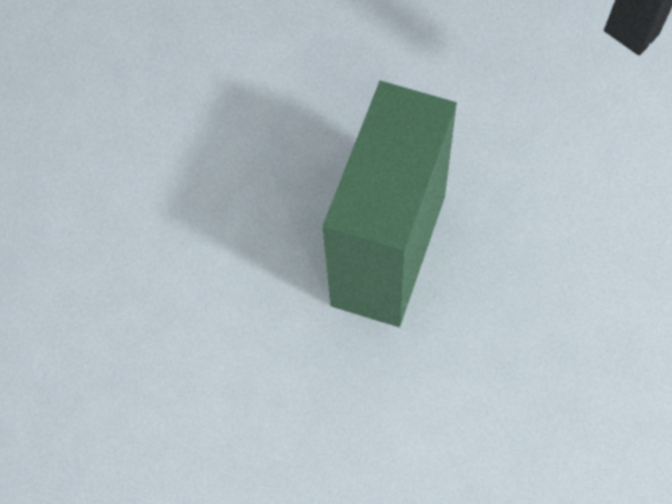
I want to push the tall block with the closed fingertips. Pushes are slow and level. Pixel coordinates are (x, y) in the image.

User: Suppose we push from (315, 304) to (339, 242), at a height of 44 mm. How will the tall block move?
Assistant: It slides, and turns clockwise by about 10° (seen from above).
